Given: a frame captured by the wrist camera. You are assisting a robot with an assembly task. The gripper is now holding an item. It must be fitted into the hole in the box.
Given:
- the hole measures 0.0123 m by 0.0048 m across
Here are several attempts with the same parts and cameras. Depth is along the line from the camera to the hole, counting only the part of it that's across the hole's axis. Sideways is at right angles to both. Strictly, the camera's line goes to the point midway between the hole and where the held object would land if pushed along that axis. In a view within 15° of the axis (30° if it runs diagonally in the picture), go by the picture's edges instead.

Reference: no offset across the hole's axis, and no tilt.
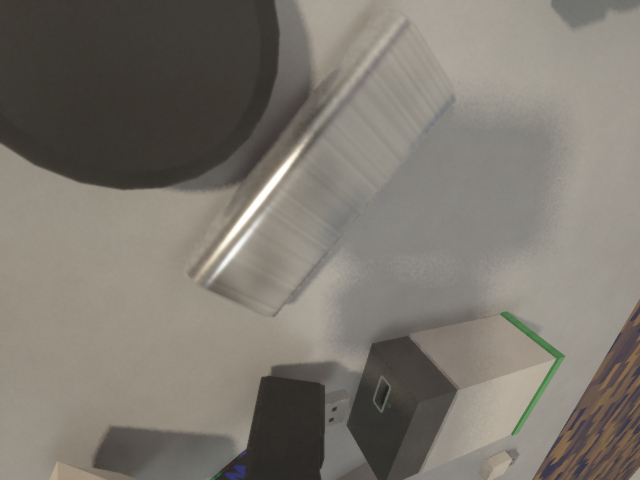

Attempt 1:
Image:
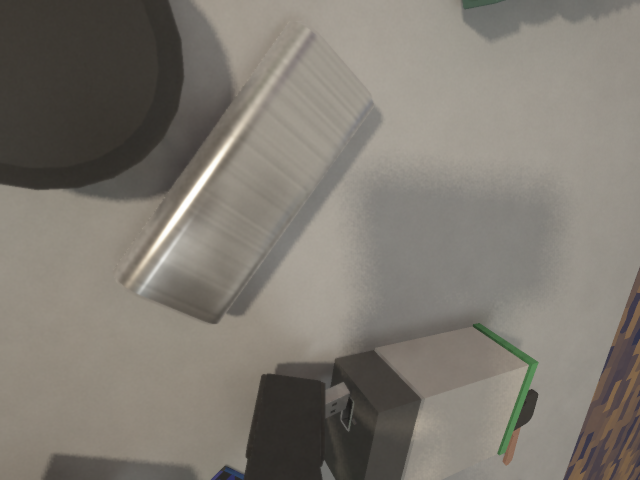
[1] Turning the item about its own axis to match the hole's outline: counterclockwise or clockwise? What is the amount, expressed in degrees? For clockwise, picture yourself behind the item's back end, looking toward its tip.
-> counterclockwise, 19.2°
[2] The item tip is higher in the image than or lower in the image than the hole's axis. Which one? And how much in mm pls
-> higher, 5.1 mm
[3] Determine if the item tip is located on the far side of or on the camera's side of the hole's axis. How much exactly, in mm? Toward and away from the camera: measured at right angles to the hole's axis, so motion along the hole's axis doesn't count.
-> camera's side, 6.3 mm
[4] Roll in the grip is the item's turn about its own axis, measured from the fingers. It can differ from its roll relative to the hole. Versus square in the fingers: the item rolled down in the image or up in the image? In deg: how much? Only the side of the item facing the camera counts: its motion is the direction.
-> down, 11.1°
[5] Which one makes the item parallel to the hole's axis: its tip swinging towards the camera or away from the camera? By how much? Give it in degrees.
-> away, 8.8°
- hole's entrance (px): x=347, y=411
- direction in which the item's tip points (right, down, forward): [0.88, -0.25, 0.40]

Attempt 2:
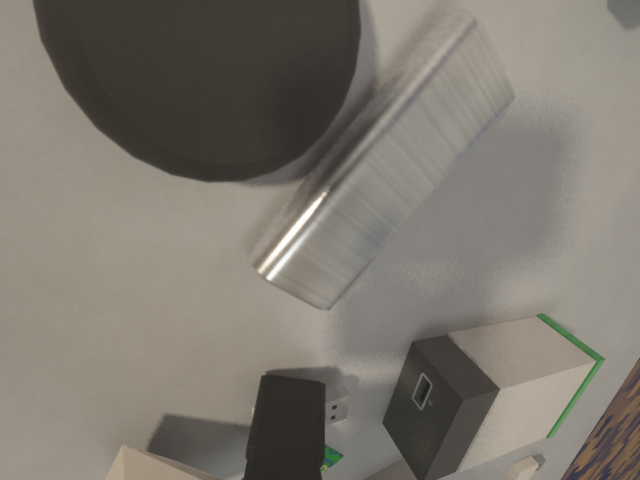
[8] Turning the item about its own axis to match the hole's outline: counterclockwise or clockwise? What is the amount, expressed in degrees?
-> 0.0°
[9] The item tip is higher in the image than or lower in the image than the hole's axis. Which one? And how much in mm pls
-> higher, 3.0 mm
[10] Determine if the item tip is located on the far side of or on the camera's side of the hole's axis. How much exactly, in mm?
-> far side, 2.3 mm
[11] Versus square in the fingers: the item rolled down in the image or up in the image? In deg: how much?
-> 0.0°
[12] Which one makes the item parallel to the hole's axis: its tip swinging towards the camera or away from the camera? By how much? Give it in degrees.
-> away, 6.5°
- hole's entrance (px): x=422, y=391
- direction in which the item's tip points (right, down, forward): [0.91, -0.15, 0.38]

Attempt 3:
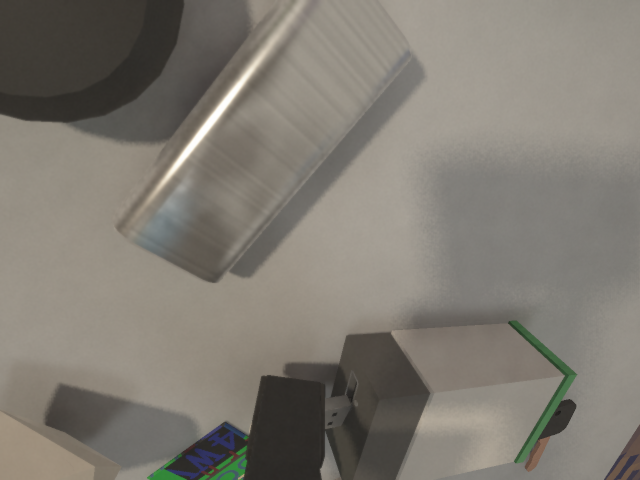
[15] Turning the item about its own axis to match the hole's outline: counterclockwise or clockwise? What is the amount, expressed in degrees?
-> counterclockwise, 8.0°
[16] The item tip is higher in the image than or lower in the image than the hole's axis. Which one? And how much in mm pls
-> lower, 5.9 mm
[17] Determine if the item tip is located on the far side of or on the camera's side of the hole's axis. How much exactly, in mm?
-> far side, 6.7 mm
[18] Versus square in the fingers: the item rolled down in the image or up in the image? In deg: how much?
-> down, 7.1°
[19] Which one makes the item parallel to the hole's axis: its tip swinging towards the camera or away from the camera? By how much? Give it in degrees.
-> towards, 6.5°
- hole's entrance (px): x=351, y=390
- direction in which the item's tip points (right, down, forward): [0.89, 0.03, 0.46]

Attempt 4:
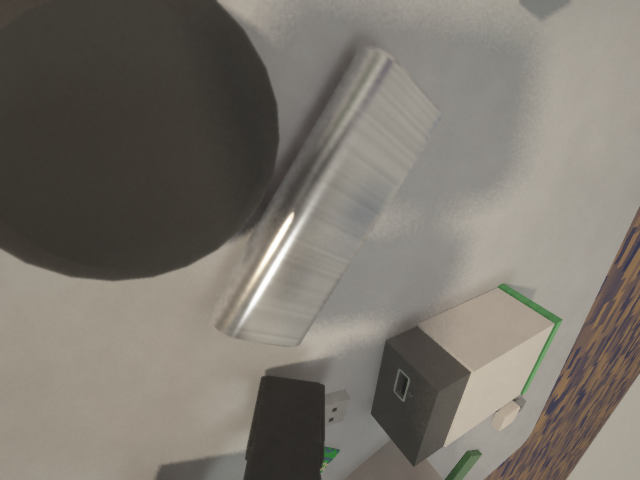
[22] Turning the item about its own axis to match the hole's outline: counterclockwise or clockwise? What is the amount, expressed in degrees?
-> counterclockwise, 3.1°
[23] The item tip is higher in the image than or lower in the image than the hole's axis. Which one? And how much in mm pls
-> higher, 3.3 mm
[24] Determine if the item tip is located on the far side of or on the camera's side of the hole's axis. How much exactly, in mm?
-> camera's side, 6.1 mm
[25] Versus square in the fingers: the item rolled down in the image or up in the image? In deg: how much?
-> down, 3.1°
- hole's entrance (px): x=401, y=385
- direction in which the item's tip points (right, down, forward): [0.88, -0.05, 0.48]

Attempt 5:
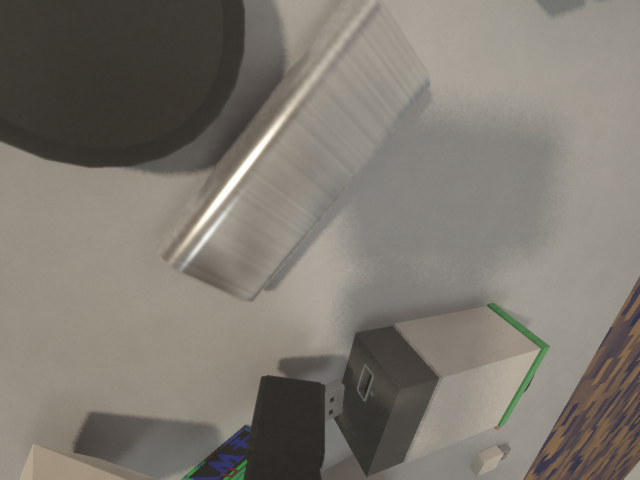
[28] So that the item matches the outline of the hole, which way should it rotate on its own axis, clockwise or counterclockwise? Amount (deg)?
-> clockwise, 10.1°
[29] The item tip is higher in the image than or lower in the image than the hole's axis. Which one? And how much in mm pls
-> lower, 2.0 mm
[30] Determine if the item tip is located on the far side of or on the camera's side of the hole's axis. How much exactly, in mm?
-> far side, 1.0 mm
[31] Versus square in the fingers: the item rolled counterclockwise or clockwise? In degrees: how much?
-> counterclockwise, 10.2°
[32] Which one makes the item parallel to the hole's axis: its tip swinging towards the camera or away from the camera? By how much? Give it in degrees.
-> towards, 6.0°
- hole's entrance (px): x=365, y=382
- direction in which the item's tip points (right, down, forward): [0.78, -0.16, 0.61]

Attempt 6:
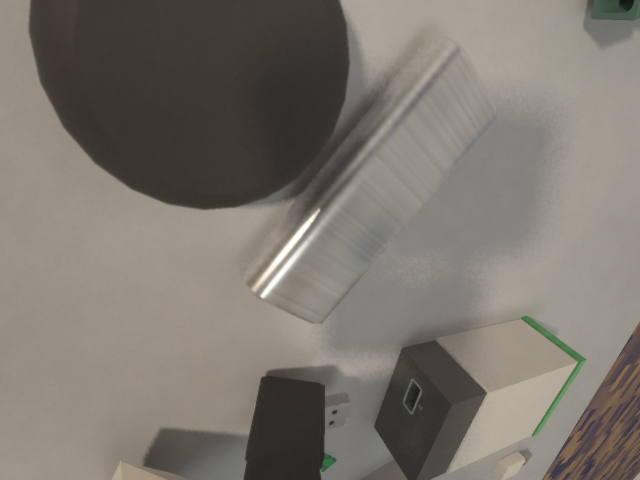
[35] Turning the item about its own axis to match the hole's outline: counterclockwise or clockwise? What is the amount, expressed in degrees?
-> 0.0°
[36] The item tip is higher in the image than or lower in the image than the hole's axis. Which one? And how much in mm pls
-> higher, 2.6 mm
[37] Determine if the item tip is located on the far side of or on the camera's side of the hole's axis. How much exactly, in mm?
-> camera's side, 1.4 mm
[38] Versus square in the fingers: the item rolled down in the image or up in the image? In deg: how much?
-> 0.0°
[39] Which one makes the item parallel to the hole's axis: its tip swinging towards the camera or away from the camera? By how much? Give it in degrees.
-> away, 2.3°
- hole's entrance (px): x=412, y=396
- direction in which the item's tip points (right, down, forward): [0.91, -0.02, 0.42]

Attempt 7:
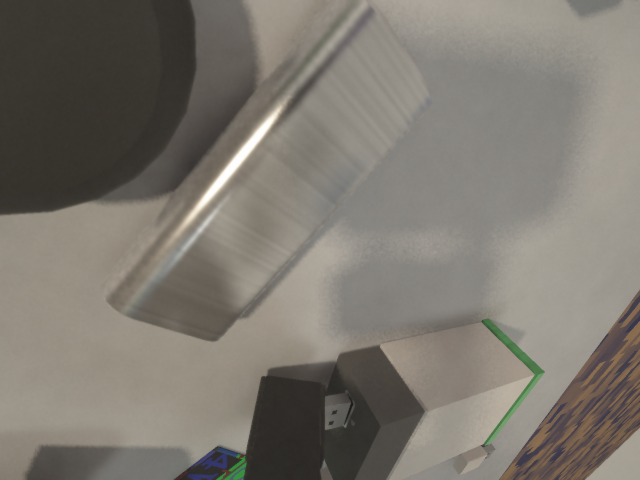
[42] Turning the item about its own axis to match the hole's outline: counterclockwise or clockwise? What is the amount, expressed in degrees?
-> clockwise, 4.9°
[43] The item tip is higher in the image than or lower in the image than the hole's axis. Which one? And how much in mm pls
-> 0.0 mm
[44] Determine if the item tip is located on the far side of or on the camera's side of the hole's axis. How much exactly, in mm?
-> 0.0 mm
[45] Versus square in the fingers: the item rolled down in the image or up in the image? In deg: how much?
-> 0.0°
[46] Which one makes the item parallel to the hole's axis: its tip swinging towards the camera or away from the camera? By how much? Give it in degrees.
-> away, 0.7°
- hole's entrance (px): x=345, y=408
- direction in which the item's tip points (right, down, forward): [0.90, 0.00, 0.44]
